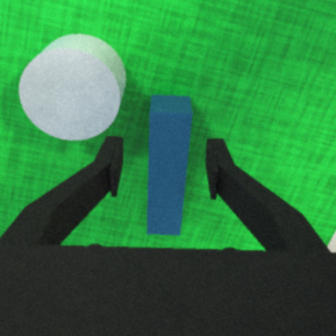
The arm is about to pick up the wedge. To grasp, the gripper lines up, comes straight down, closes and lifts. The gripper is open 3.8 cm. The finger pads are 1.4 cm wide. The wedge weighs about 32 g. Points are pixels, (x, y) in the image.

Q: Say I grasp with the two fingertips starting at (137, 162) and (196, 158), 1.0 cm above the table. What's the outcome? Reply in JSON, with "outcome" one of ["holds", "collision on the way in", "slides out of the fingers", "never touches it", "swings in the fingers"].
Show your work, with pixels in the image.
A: Way in: clear.
The fingers overlap it by 0.8 cm from their tips.
Width at the pads: 2.5 cm
Once gripped, the pads press on it about 5° from head-on.
Weight: about 32 g
Center of mass: (167, 157), 0.1 cm horizontally from the middle of where it's gripped
The pads can hold that.
Answer: {"outcome": "holds"}
